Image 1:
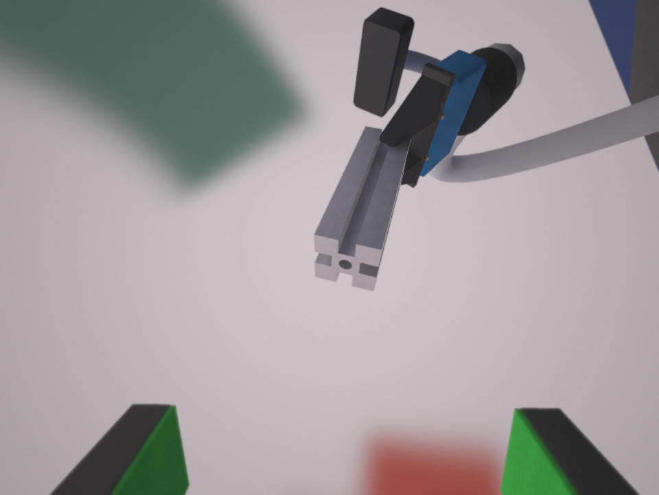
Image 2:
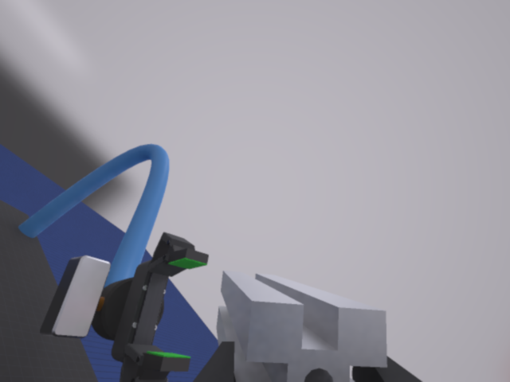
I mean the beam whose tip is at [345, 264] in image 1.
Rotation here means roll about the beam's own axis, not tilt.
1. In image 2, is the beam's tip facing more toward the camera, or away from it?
away

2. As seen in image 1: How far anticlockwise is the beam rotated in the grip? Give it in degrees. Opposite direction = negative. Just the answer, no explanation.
4

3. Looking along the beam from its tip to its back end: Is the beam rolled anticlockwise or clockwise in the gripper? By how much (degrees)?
anticlockwise, 4 degrees

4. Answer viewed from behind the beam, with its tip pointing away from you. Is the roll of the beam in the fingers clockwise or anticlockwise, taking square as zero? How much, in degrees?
clockwise, 4 degrees

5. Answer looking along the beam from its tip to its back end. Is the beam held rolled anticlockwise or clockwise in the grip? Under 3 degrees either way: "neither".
anticlockwise
